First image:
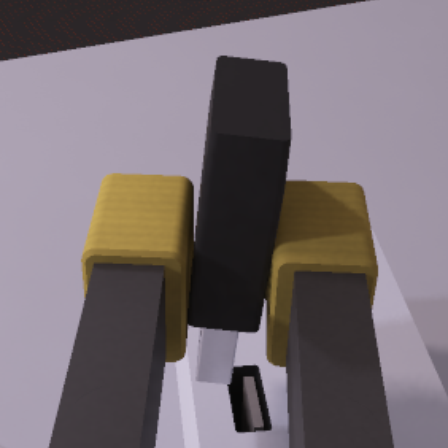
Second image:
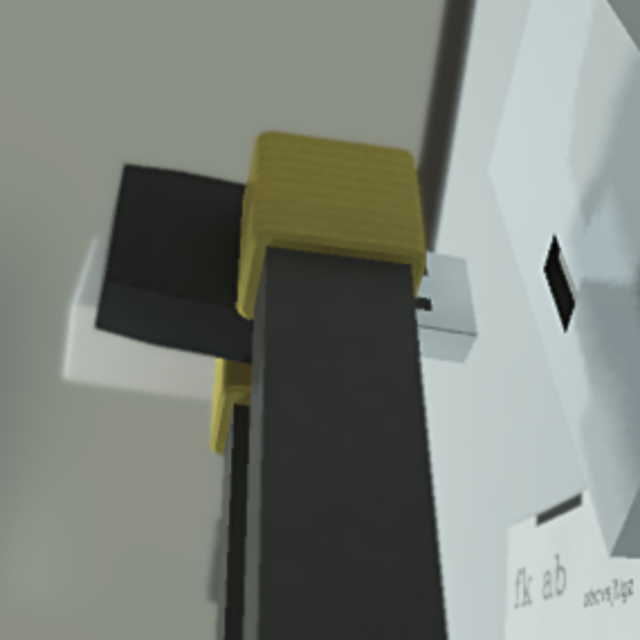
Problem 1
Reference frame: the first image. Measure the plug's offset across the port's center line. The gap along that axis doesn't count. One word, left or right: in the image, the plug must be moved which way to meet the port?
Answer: right

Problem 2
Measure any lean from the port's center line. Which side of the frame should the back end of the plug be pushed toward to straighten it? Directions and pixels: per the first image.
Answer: Left

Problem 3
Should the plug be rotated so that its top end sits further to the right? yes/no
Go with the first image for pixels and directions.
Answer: no

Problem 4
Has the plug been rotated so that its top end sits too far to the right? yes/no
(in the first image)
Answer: yes

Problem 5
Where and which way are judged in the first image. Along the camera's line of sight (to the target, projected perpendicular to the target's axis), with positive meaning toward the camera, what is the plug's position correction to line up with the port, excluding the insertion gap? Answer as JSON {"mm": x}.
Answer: {"mm": -0.7}

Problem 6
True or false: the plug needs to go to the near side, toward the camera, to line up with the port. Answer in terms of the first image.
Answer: False

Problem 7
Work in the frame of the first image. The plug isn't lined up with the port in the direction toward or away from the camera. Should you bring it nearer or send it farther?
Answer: Farther

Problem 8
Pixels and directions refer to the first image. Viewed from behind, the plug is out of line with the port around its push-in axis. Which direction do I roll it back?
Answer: Counterclockwise

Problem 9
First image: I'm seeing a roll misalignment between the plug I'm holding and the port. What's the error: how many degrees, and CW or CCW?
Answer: 9° CW
